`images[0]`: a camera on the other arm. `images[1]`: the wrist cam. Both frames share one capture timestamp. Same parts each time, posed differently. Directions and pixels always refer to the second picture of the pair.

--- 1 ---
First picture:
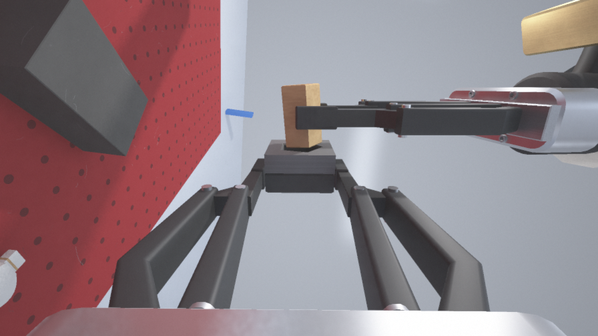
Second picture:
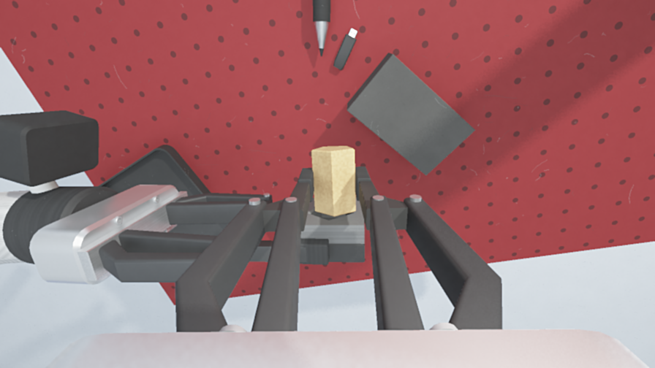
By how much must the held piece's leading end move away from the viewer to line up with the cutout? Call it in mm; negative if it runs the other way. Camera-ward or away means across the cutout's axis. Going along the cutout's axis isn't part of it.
+2.0

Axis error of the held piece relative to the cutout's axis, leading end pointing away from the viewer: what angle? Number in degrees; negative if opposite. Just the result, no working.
-4

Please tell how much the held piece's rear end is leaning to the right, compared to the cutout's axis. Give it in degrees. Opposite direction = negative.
+1
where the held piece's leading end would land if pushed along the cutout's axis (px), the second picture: [335, 211]
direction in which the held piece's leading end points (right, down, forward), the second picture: [0.05, 0.97, 0.25]

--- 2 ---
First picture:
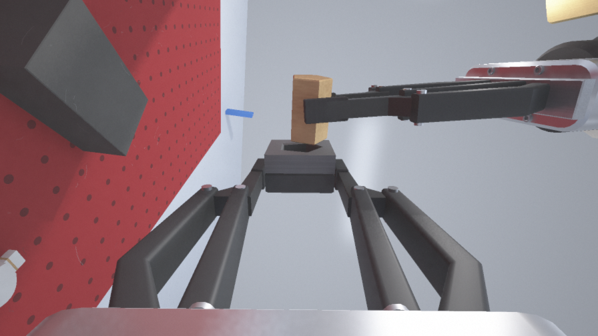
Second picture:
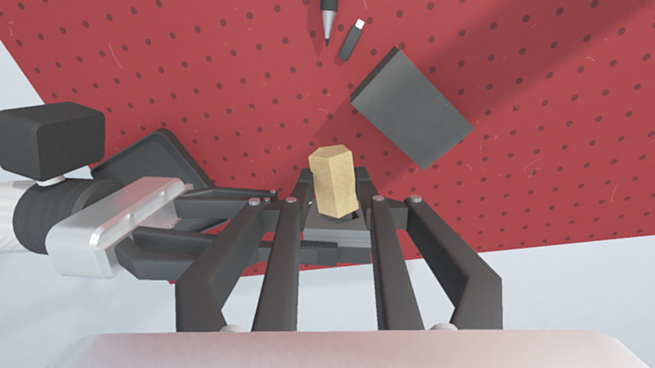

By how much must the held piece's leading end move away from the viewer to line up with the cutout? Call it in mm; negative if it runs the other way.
+4.3

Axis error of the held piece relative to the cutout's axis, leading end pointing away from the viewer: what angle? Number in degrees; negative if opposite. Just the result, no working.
+2

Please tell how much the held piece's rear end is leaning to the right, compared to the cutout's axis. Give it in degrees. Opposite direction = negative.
-8
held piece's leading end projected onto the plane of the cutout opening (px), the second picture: [338, 216]
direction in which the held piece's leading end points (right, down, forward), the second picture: [0.15, 0.90, 0.41]
